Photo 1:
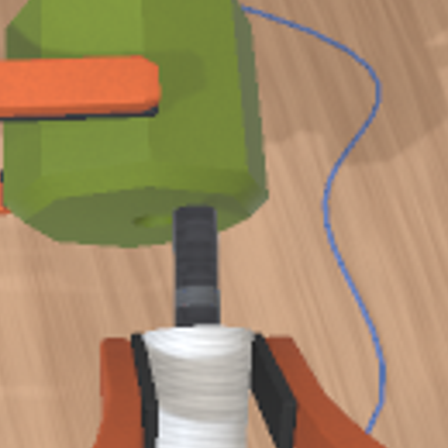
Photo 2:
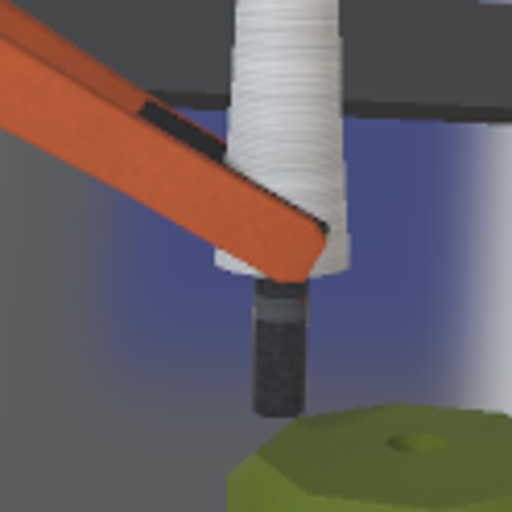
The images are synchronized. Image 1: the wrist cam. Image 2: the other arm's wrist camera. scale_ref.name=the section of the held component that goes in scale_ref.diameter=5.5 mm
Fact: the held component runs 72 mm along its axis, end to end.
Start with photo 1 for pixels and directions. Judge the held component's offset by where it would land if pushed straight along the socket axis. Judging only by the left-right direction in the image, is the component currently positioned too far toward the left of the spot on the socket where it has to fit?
No
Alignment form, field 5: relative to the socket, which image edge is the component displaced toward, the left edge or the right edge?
Right edge
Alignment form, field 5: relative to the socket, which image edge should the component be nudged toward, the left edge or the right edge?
Left edge
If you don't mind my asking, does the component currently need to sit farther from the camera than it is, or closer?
farther
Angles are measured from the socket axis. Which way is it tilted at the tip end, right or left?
right
